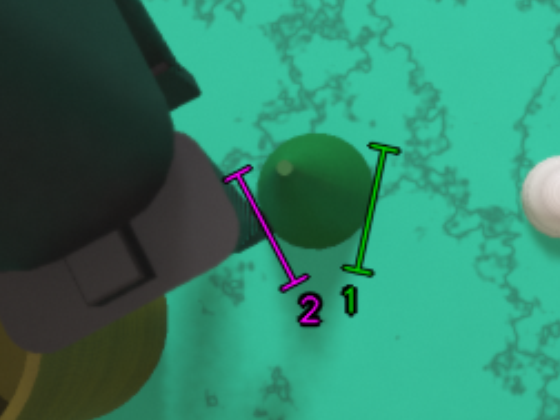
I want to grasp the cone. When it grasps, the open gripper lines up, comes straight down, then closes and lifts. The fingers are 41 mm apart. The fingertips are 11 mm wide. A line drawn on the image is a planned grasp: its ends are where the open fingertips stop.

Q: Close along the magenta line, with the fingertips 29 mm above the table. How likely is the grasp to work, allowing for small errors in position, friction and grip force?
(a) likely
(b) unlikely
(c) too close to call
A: b
